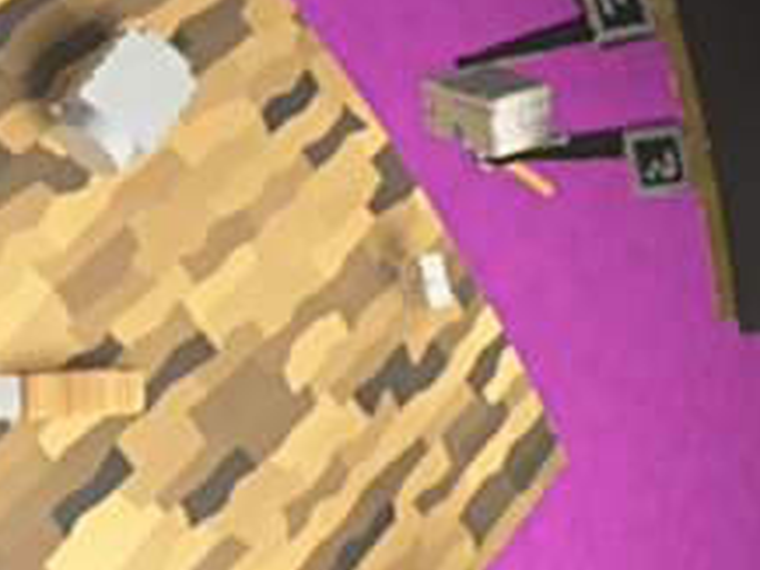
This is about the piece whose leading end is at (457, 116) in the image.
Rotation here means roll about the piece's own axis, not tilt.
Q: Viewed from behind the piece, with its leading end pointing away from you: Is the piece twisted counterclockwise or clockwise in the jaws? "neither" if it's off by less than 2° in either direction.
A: Counterclockwise
